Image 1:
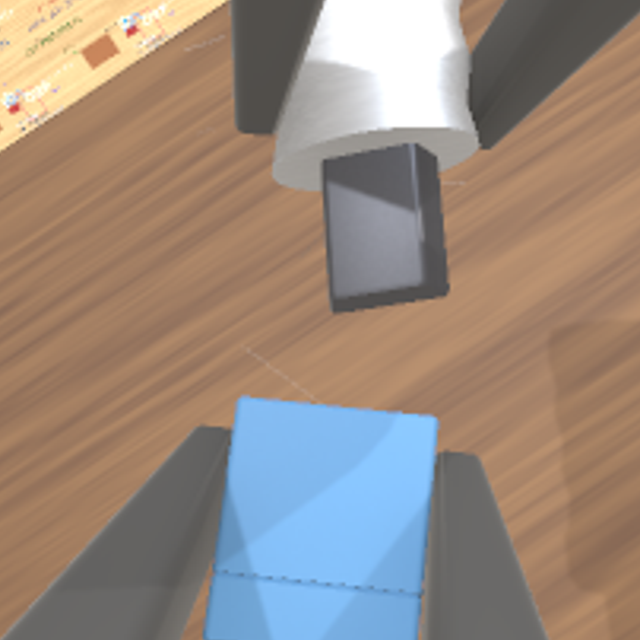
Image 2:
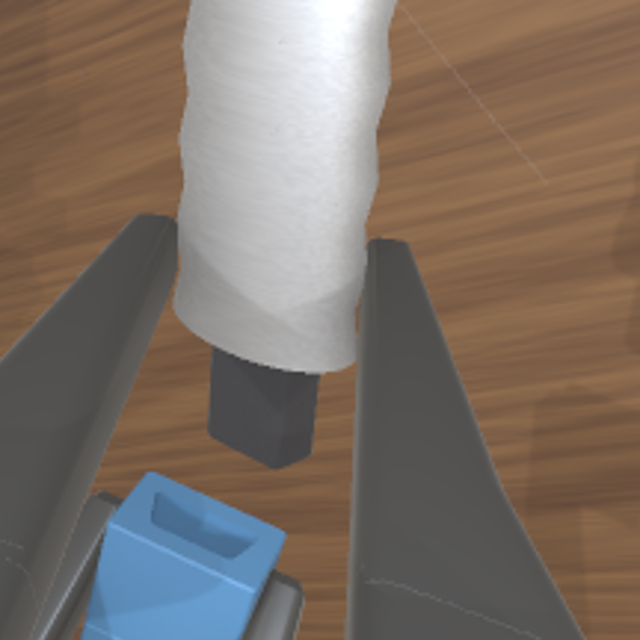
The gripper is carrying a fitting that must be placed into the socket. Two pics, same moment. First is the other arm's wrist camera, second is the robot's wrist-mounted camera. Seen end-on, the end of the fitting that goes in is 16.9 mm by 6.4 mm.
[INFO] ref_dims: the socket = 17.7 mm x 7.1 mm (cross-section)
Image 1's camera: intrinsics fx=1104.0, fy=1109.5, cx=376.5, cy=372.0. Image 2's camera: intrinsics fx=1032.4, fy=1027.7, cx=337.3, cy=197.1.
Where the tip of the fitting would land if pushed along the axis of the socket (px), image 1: (370, 426)
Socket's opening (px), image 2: (199, 526)
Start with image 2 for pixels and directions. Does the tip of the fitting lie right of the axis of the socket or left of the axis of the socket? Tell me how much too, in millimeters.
Right, 4.2 mm
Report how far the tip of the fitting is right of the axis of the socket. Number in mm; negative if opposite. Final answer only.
4.2
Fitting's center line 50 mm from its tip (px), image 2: (278, 124)
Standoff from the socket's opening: 17.4 mm
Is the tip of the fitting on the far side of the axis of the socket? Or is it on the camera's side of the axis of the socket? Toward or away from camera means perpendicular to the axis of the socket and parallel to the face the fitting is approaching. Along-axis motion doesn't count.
Far side
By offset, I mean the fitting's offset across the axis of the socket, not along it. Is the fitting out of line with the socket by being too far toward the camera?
No
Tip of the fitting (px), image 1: (384, 299)
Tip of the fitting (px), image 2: (253, 443)
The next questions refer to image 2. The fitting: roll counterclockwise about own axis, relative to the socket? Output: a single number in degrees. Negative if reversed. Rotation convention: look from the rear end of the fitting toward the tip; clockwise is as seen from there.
-16
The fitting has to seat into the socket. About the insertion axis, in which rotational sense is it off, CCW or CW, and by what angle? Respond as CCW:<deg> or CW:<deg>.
CW:16
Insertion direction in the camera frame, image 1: [-0.11, 0.95, -0.28]
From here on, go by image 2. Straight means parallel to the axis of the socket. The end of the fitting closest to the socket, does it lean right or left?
It leans right.
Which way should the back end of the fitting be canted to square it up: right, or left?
It should be canted right.
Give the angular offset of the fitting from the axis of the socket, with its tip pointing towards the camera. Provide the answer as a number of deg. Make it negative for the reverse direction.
1
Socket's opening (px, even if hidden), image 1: (339, 419)
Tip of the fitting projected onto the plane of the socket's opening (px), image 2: (227, 529)
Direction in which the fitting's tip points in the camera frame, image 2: [-0.10, 0.91, 0.40]
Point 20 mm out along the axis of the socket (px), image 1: (357, 272)
